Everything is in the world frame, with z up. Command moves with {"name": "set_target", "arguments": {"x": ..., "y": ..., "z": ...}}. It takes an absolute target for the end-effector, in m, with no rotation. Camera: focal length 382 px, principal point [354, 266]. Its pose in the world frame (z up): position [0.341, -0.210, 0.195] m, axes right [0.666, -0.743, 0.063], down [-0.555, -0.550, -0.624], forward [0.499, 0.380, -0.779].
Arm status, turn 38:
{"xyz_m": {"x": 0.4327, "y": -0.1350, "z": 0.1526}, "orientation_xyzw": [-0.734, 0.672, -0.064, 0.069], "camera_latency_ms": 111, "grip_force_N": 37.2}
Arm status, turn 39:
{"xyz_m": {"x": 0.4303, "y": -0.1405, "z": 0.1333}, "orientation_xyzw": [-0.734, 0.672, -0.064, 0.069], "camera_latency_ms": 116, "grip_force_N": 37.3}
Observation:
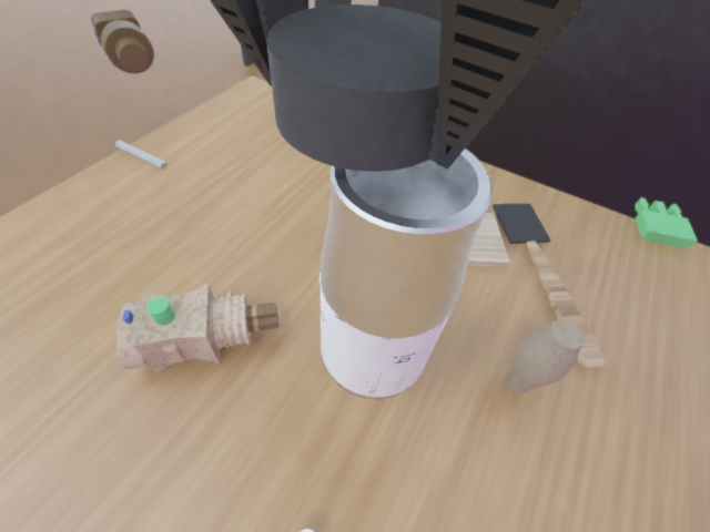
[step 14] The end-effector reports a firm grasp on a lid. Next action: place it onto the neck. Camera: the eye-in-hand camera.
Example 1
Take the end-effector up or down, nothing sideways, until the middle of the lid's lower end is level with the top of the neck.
{"name": "set_target", "arguments": {"x": 0.4303, "y": -0.1405, "z": 0.1238}}
